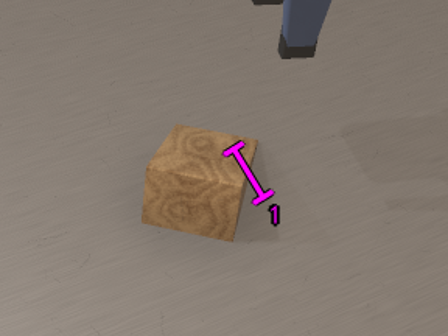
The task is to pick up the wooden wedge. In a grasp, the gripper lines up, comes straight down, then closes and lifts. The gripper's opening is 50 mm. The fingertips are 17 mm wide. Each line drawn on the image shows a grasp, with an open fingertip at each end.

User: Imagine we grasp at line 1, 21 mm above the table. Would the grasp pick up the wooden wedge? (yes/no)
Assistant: no
